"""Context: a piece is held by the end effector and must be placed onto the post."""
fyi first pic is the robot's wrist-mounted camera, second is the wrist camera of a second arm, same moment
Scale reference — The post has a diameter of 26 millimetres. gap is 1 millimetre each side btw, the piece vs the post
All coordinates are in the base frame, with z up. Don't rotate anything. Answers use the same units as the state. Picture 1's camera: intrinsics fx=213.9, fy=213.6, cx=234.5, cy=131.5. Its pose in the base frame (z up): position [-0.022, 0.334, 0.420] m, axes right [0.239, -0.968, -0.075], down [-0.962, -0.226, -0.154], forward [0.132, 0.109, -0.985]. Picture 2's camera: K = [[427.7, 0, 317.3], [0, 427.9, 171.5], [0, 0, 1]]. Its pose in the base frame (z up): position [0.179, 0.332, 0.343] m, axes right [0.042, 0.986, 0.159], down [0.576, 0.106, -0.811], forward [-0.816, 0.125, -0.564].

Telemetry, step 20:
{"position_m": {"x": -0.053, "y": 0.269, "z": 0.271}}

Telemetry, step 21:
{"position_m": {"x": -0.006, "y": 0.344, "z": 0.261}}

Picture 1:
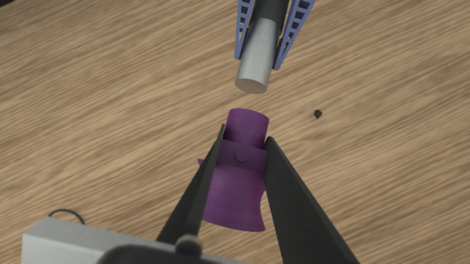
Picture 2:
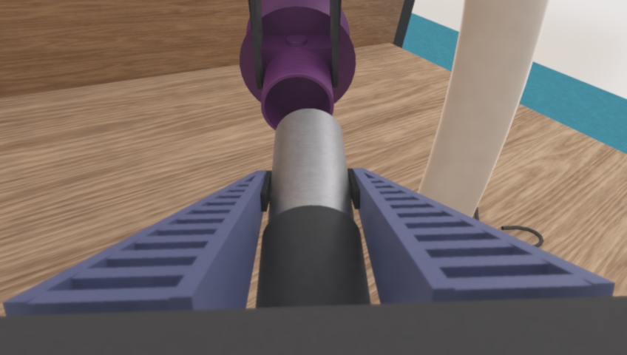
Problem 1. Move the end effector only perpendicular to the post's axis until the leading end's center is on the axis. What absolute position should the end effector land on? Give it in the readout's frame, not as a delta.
{"x": -0.006, "y": 0.348, "z": 0.262}
